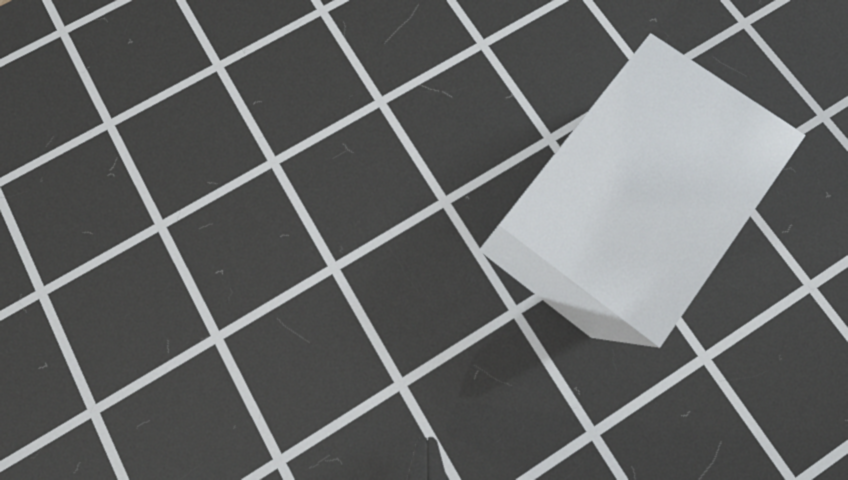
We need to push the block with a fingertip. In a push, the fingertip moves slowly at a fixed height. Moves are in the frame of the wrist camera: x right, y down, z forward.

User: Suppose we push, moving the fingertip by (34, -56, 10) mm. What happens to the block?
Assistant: It slides, and turns clockwise by about 10° (seen from above).

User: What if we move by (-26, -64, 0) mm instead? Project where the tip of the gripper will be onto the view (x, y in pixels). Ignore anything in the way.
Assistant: (330, 206)

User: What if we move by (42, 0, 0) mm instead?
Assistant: (582, 445)

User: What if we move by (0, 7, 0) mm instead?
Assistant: (428, 470)
